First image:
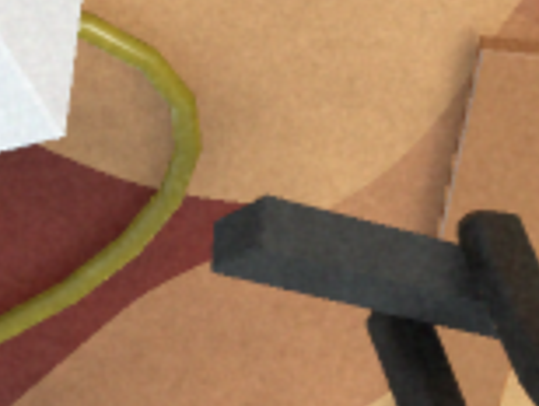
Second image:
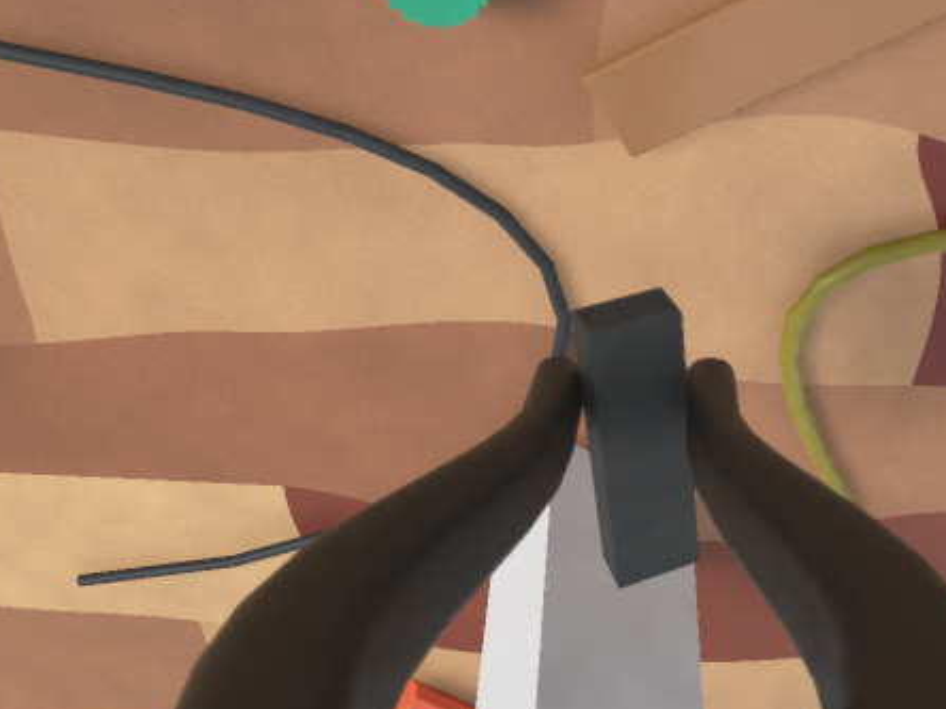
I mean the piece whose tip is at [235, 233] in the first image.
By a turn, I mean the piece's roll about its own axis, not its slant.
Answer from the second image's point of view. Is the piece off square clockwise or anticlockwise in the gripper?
anticlockwise
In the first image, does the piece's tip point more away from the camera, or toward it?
toward
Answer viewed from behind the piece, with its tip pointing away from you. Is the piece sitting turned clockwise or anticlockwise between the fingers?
anticlockwise
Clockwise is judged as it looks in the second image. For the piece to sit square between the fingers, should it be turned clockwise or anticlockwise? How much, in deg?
clockwise, 23°
